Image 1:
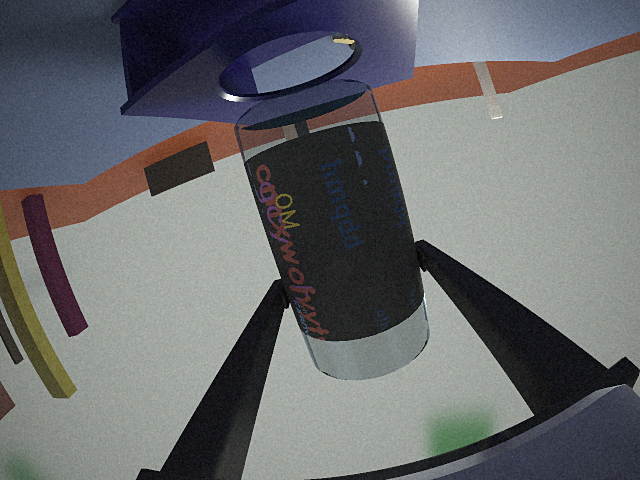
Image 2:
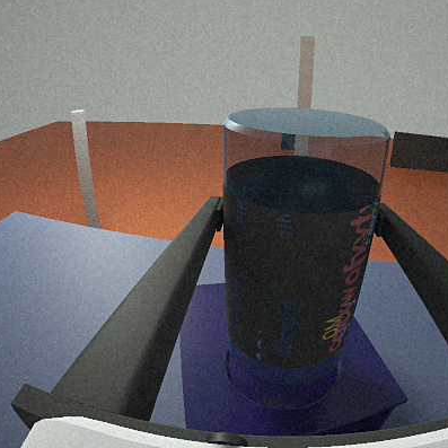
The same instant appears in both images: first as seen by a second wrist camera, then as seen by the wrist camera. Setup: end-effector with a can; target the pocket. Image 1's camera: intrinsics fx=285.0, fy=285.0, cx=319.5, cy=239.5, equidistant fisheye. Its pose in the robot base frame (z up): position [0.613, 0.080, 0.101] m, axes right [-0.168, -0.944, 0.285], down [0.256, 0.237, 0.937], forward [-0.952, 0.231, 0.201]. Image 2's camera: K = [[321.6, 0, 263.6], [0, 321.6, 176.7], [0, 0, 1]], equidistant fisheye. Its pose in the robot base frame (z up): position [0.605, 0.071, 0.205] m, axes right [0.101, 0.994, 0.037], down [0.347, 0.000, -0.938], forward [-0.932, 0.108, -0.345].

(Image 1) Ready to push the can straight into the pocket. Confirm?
Yes. It's lined up and straight, so guide it straight in.
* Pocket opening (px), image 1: (290, 71)
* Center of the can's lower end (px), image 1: (302, 107)
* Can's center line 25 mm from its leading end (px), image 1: (318, 159)
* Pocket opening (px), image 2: (283, 361)
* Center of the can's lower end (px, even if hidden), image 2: (285, 341)
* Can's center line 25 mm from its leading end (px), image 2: (289, 309)
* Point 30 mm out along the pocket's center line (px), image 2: (288, 327)
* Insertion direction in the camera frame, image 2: [-0.04, 0.94, 0.35]
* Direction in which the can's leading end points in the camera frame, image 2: [-0.04, 0.94, 0.34]
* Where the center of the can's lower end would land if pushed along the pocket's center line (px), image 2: (283, 361)
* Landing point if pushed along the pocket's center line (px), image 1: (291, 71)
